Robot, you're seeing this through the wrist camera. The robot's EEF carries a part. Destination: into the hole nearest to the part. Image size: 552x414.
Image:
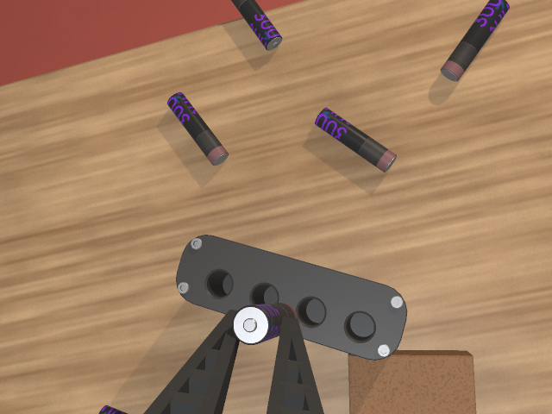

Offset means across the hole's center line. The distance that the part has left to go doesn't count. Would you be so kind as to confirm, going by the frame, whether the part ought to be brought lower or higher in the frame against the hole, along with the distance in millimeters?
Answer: Higher, 0.6 mm
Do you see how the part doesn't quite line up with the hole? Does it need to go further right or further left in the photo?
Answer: It needs to go further right.
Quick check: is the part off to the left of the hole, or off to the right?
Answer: It's off to the left.
